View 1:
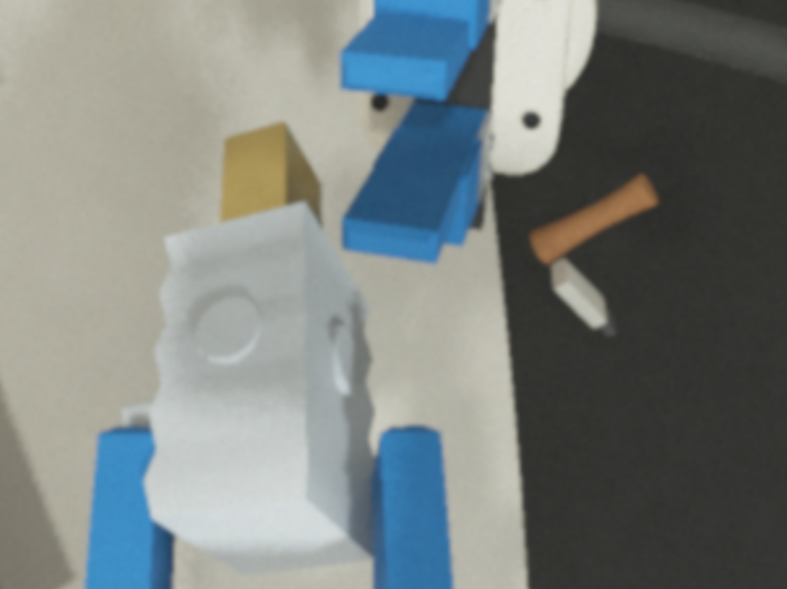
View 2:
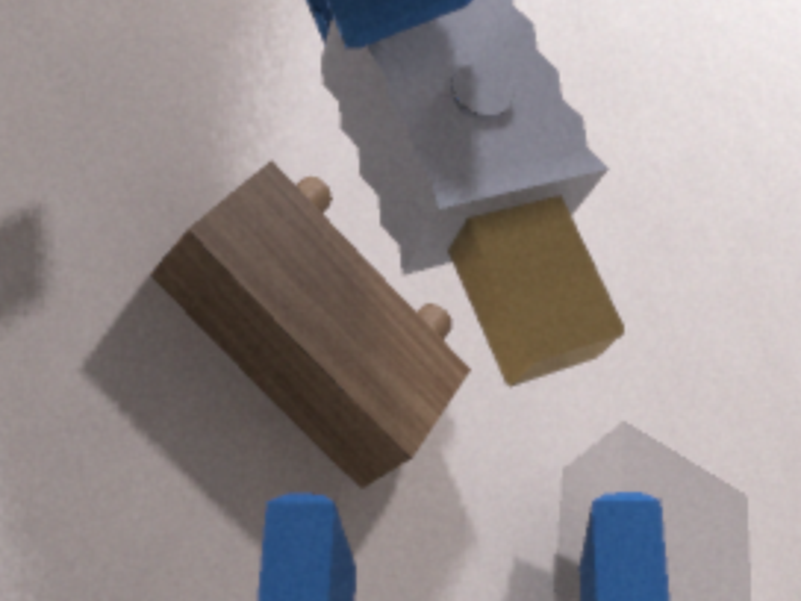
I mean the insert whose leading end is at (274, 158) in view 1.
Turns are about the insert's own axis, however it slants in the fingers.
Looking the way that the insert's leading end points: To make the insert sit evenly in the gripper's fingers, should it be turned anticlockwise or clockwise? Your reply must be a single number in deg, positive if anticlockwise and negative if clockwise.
-21.5

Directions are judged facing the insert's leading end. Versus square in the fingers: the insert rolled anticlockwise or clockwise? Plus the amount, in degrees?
21.5° clockwise

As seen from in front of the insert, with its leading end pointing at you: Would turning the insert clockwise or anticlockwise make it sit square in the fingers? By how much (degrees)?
21.5° anticlockwise
